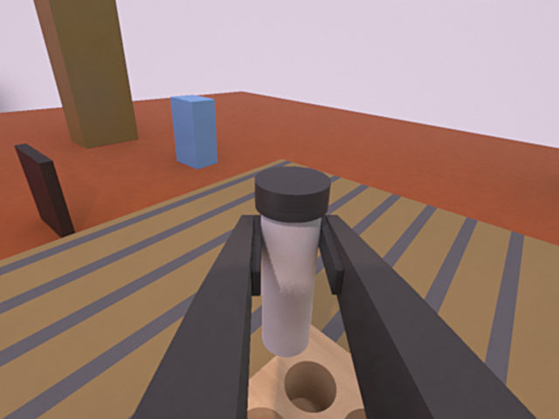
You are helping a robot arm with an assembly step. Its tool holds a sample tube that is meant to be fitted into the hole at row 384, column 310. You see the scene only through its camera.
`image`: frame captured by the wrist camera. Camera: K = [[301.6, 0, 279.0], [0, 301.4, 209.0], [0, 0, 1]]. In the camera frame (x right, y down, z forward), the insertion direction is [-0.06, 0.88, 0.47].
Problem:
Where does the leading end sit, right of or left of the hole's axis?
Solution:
left

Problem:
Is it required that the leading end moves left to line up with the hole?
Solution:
no

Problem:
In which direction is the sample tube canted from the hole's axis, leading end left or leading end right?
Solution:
right
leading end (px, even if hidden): (285, 338)
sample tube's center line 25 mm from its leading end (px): (287, 285)
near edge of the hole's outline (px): (307, 412)
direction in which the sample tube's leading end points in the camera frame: [-0.02, 0.89, 0.46]
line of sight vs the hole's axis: 33°
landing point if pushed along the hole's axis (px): (281, 379)
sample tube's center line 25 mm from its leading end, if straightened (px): (290, 286)
